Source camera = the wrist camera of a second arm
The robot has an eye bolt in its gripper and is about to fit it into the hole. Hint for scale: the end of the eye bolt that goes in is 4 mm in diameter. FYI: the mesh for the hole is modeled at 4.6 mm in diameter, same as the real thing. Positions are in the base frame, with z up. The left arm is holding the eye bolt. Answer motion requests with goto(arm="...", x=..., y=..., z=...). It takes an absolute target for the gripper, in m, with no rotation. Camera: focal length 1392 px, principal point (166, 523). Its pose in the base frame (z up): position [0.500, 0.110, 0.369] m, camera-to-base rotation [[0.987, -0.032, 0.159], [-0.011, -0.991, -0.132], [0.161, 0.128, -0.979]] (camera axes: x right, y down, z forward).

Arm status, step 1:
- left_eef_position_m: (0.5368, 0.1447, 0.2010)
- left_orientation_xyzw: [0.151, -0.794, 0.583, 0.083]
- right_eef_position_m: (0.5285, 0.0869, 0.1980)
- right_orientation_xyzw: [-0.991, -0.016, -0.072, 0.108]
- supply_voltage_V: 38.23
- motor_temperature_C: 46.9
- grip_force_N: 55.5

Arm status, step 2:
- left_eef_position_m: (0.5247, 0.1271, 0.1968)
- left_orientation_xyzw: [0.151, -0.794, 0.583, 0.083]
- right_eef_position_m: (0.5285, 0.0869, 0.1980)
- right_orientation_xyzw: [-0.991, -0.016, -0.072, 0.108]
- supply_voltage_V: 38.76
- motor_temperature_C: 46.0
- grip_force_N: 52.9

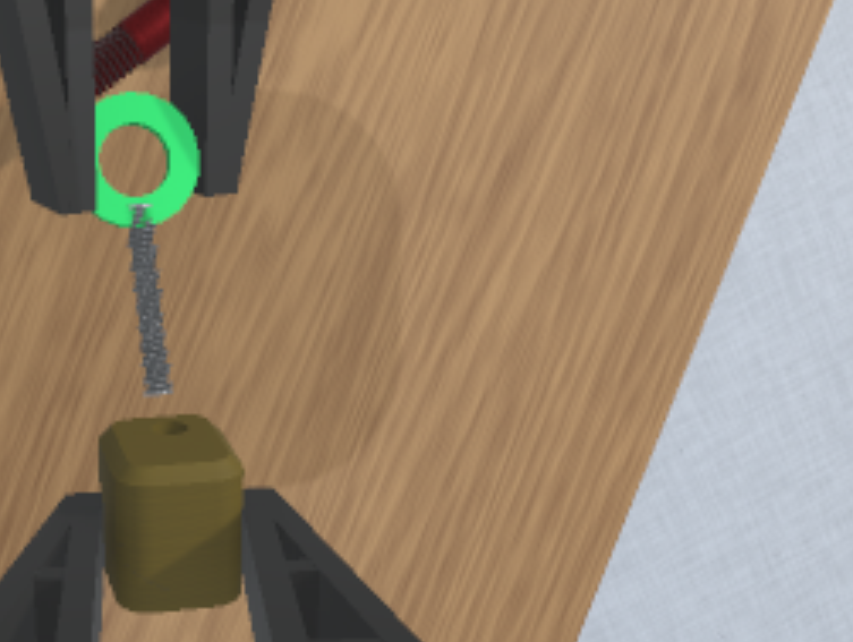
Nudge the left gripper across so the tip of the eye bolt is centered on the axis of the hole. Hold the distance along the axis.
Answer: goto(arm="left", x=0.5256, y=0.1262, z=0.1996)
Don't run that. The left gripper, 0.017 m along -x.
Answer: goto(arm="left", x=0.5077, y=0.1271, z=0.1968)
